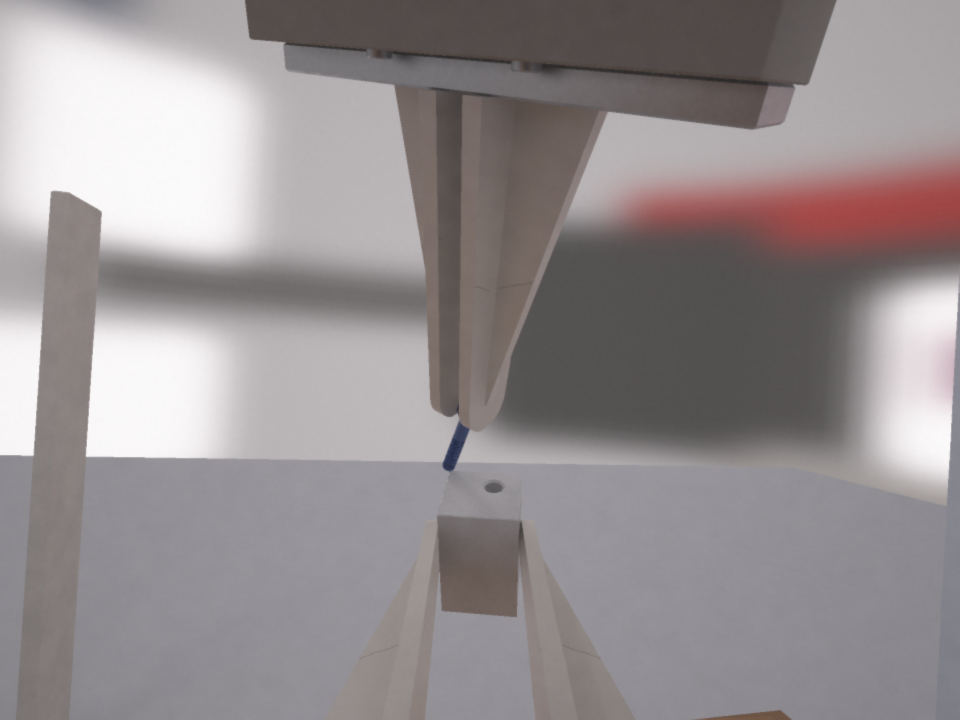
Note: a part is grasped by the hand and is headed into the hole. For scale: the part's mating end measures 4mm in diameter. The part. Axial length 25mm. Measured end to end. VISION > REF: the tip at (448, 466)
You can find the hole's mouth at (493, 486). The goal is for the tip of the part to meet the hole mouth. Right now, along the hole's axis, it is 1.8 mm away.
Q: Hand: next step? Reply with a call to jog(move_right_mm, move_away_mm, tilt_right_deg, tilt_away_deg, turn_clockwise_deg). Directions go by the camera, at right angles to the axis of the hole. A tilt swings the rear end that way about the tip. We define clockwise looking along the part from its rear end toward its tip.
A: jog(13.3, -7.9, -17, 14, 0)
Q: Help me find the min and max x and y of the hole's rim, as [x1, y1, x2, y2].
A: [484, 480, 502, 491]
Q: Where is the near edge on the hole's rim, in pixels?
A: (494, 491)
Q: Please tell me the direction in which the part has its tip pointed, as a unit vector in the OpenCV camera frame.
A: [-0.29, 0.78, 0.56]
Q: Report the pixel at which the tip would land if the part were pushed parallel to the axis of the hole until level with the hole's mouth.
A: (448, 471)
